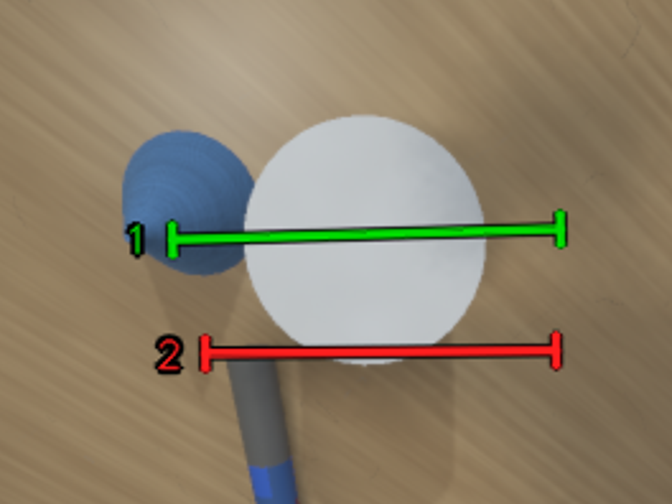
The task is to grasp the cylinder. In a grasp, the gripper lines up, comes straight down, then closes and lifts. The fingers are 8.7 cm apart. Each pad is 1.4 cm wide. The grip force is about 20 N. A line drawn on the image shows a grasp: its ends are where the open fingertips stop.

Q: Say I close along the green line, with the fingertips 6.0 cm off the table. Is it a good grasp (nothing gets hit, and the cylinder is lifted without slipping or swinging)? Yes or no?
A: Yes
